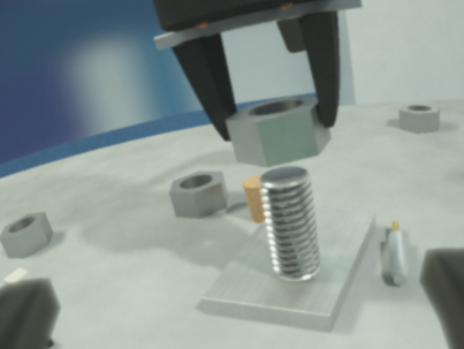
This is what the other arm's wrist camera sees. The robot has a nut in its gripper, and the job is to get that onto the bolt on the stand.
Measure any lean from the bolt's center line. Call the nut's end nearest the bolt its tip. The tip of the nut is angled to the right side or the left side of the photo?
It is angled to the right side.
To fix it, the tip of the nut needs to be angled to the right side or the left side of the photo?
It needs to be angled to the left side.
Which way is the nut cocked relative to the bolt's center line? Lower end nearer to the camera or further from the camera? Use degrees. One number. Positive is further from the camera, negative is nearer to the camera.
-1.4
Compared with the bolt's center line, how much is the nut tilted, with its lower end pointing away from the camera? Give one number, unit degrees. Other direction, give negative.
-1.4
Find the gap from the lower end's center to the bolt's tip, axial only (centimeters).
0.97 cm
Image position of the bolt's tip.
[284, 175]
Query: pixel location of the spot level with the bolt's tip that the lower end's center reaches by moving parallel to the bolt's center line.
[287, 169]
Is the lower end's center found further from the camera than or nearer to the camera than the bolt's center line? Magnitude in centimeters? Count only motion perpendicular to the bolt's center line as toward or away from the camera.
further, 0.63 cm
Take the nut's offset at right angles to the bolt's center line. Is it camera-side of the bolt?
No.
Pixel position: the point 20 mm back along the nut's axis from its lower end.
[275, 108]
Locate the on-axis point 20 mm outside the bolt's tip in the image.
[277, 133]
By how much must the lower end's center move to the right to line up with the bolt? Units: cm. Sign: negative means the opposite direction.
-0.20
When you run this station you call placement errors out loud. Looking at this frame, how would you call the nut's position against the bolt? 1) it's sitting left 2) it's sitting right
2
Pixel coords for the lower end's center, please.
[284, 150]
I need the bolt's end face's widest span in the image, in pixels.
49 px
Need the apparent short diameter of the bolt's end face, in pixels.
18 px
